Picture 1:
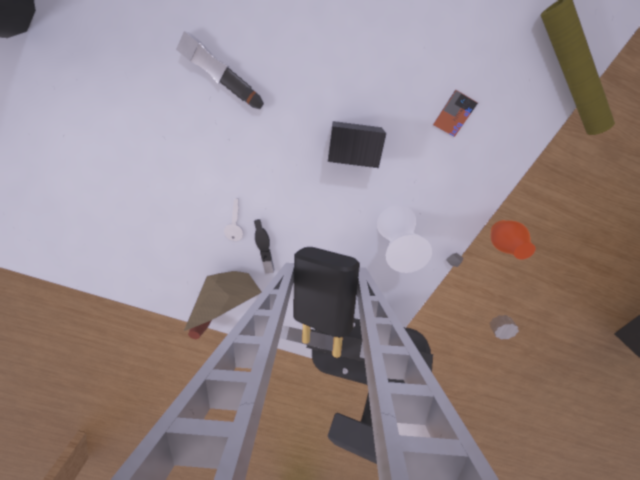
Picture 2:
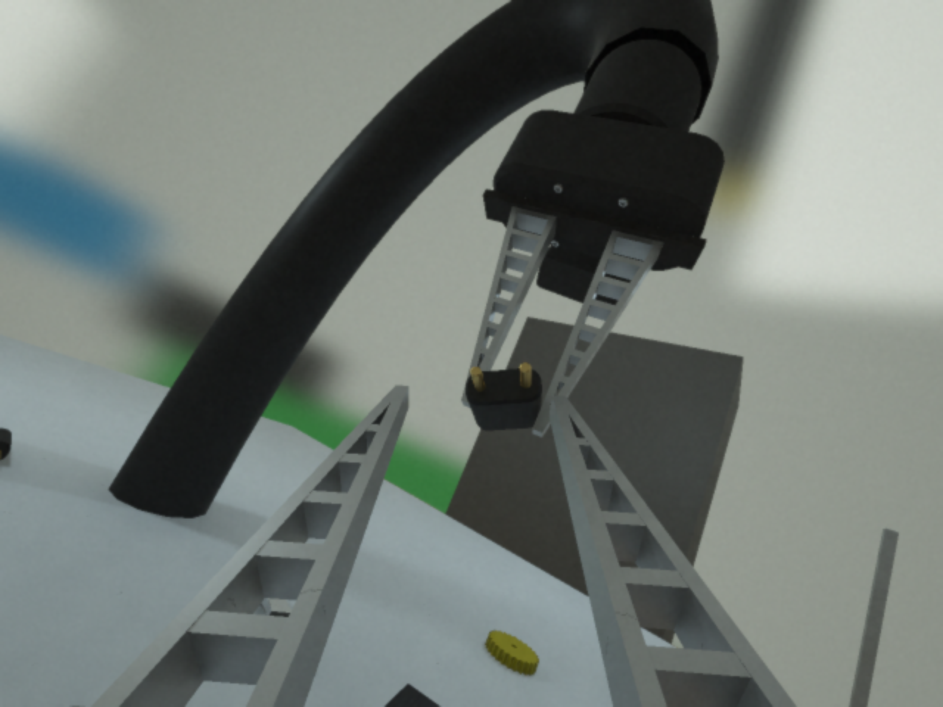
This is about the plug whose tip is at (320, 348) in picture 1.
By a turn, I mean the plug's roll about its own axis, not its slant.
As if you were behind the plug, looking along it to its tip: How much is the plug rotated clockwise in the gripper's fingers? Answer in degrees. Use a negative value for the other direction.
27
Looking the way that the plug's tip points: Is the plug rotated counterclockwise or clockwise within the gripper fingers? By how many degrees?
27 degrees clockwise
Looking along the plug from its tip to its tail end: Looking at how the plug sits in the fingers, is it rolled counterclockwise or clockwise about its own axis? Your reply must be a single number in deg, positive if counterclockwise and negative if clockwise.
27
